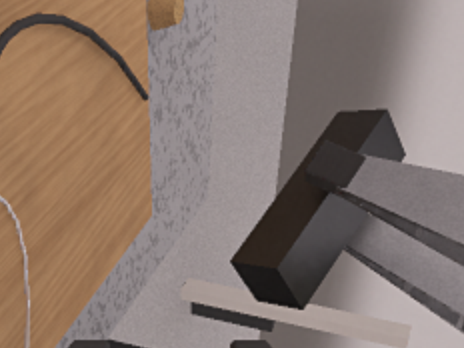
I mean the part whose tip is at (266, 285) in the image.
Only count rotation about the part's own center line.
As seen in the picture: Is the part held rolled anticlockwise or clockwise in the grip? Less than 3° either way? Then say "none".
Anticlockwise
